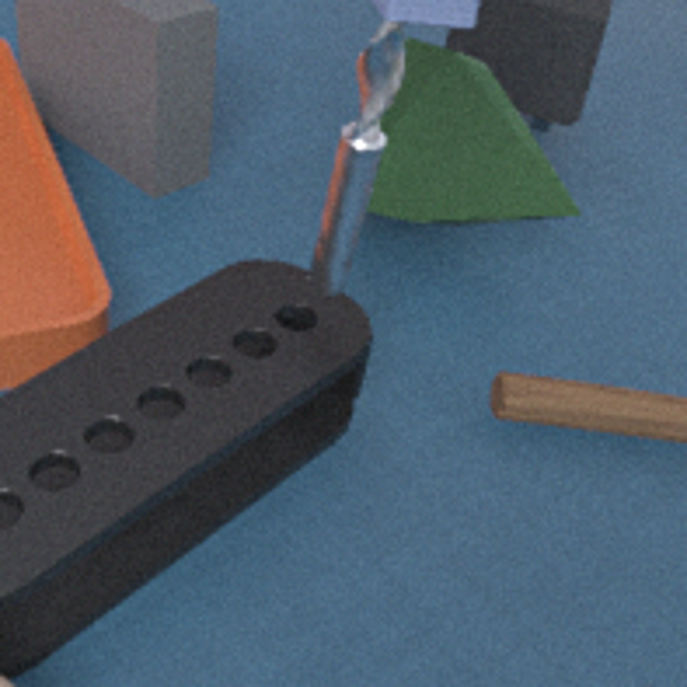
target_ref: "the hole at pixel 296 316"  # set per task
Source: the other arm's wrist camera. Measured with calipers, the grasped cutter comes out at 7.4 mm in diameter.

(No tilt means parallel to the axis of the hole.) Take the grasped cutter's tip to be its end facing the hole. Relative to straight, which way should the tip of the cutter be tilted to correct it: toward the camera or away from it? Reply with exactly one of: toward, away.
toward
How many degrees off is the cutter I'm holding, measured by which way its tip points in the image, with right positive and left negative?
-3°
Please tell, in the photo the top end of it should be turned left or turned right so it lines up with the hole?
left
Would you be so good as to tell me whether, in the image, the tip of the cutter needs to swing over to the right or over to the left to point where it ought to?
It needs to swing 3° over to the right.
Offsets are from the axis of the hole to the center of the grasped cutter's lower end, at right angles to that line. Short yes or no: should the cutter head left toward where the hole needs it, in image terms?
Yes
